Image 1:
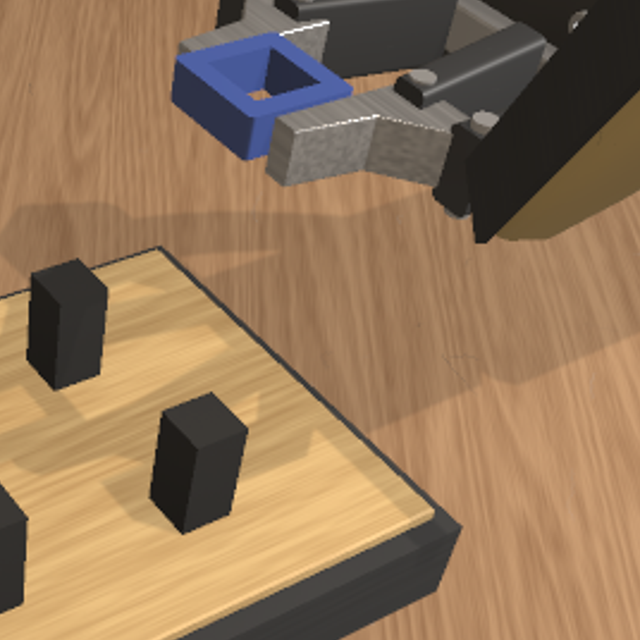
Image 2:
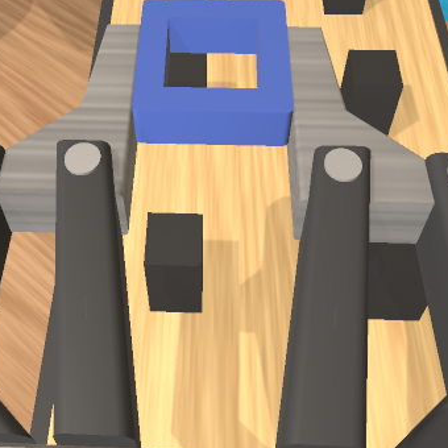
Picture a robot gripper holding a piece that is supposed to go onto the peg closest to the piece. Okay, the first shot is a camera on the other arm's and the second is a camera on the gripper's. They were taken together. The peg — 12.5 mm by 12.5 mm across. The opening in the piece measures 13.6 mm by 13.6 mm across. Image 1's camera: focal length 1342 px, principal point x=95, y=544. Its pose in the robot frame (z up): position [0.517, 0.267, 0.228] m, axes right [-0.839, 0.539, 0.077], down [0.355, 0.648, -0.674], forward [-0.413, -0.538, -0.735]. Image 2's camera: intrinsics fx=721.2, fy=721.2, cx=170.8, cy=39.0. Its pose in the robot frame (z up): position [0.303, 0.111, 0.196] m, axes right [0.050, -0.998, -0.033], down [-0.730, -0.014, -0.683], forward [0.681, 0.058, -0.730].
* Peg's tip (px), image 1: x=205, y=419
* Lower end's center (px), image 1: x=256, y=116
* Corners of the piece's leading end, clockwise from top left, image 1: x=167, y=100, x=267, y=73, x=345, y=132, x=243, y=163
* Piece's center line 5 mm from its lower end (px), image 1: x=260, y=89
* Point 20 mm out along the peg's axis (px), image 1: x=219, y=340
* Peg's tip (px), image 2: x=174, y=238
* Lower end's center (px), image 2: x=212, y=86
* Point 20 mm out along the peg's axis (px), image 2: x=171, y=190
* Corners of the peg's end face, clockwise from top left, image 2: x=147, y=212, x=203, y=213, x=201, y=266, x=143, y=264
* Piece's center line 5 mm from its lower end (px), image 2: x=212, y=64
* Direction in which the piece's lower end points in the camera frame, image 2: [0.03, 0.68, 0.73]
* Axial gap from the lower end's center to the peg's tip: 60.7 mm
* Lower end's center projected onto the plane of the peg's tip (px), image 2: x=210, y=266
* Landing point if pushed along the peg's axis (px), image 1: x=207, y=386
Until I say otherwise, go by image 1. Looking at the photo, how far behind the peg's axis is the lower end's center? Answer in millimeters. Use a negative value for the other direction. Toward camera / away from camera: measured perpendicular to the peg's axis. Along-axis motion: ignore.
10.2
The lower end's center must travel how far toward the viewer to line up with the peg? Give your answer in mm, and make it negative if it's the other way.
10.2
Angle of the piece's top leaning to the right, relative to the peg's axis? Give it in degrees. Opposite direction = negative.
0
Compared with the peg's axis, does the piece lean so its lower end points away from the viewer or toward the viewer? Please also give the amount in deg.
0 deg
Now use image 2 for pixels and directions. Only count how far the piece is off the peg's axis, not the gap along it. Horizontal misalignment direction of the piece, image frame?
right
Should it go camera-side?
No.
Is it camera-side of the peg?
Yes.
